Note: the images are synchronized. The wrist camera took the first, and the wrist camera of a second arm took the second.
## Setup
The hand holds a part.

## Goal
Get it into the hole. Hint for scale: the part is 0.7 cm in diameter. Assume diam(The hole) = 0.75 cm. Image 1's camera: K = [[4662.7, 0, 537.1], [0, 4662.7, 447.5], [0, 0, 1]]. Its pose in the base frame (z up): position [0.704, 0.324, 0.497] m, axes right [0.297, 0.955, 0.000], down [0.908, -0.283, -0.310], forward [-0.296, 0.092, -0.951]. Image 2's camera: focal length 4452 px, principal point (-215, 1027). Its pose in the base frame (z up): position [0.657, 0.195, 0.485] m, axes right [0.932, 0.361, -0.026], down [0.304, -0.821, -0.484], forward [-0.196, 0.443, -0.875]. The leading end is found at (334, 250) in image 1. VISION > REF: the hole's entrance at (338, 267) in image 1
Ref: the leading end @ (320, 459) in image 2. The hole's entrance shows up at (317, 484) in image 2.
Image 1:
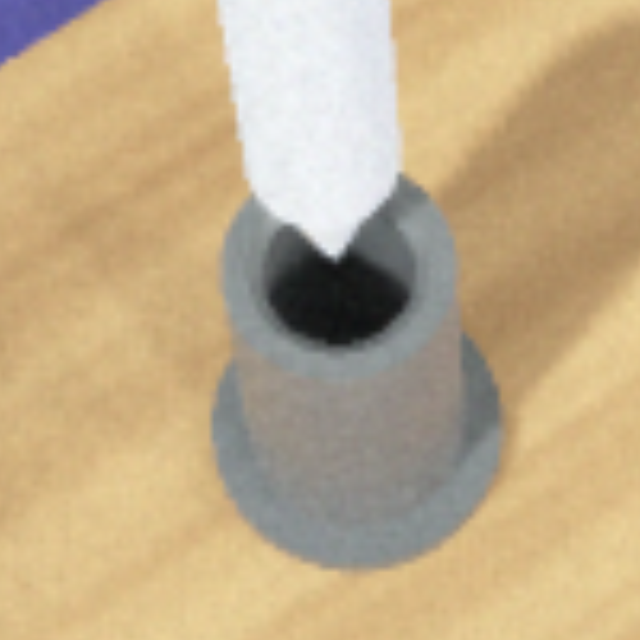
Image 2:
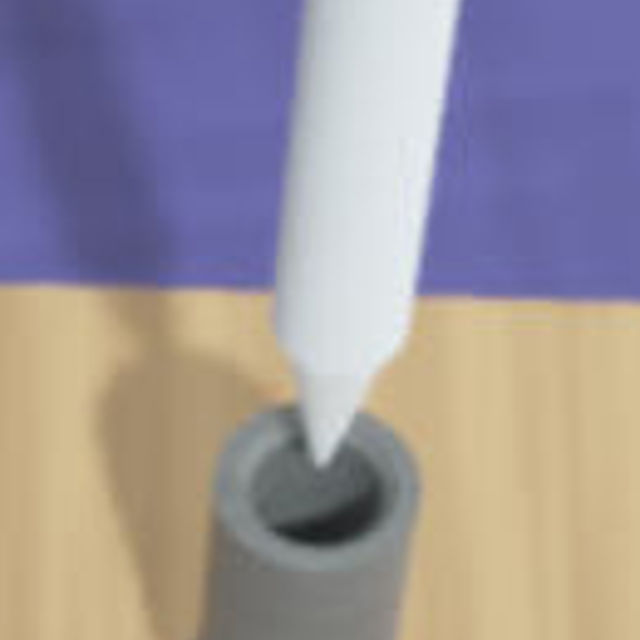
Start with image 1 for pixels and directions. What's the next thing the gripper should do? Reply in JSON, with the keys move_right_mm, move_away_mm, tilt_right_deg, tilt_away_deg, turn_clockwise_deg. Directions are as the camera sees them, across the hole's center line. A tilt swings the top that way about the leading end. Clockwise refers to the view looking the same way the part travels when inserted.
{"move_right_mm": 0.1, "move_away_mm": 0.1, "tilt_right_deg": 0, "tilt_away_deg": 0, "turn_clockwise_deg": 0}
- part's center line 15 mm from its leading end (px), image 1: (319, 132)
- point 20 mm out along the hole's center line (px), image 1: (320, 110)
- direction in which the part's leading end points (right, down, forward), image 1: [0.00, 0.31, 0.95]
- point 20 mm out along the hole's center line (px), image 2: (348, 251)
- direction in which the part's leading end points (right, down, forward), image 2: [0.03, 0.48, 0.87]
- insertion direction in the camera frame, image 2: [0.03, 0.48, 0.87]
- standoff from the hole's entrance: 2 mm
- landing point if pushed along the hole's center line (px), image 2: (317, 486)
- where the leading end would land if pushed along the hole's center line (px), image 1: (336, 268)
